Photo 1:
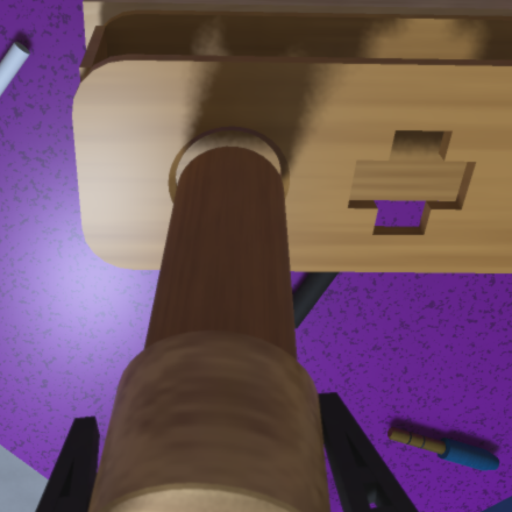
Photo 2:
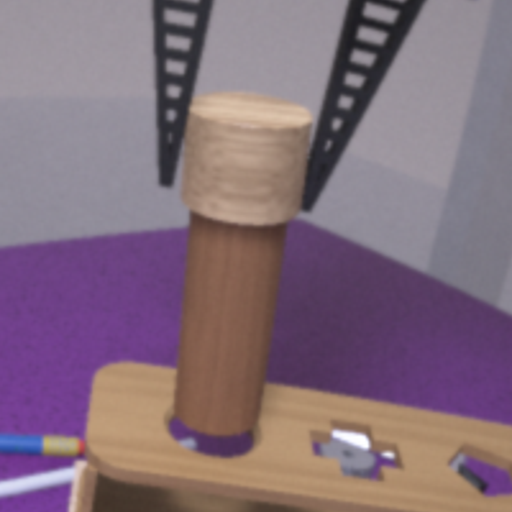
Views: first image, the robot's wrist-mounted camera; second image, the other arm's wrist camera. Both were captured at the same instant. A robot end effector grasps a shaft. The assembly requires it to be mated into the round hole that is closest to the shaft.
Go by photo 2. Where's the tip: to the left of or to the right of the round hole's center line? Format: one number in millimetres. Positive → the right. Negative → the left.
-0.1
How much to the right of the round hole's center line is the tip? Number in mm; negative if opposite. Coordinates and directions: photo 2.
-0.1
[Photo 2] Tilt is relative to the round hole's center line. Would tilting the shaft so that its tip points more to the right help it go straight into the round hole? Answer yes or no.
no
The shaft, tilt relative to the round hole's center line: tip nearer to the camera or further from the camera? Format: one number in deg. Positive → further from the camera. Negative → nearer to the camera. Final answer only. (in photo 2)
+1
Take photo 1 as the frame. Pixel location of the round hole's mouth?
(229, 183)
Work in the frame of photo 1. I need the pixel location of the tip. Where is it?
(230, 192)
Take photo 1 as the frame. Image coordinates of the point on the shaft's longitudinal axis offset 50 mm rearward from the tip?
(222, 316)
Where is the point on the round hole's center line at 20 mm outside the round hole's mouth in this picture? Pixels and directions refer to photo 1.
(234, 222)
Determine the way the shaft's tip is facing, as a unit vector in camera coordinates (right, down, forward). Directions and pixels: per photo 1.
[0.09, -0.57, 0.81]
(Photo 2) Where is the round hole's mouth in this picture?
(213, 426)
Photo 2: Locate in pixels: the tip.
(216, 413)
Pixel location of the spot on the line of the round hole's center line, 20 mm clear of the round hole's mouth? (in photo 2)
(225, 375)
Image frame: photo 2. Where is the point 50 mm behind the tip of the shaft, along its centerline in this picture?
(232, 274)
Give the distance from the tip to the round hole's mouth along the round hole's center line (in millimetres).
5.3 mm
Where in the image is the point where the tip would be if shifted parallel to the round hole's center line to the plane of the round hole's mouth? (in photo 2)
(213, 426)
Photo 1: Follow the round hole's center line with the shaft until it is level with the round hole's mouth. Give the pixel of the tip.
(228, 183)
